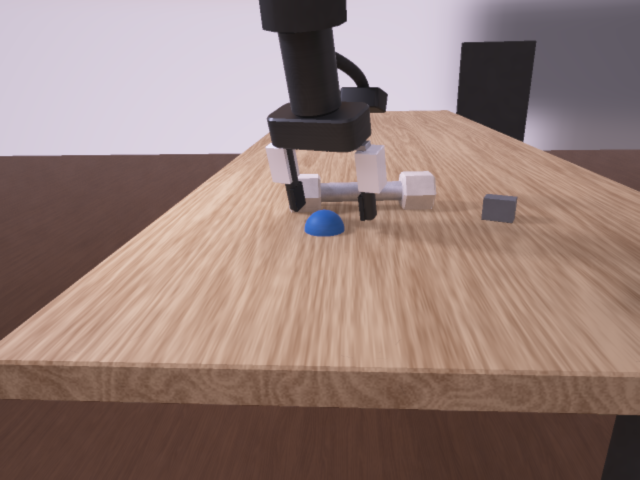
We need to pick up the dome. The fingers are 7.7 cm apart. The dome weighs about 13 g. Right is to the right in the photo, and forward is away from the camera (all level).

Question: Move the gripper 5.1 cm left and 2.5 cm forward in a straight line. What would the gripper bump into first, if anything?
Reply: The dome
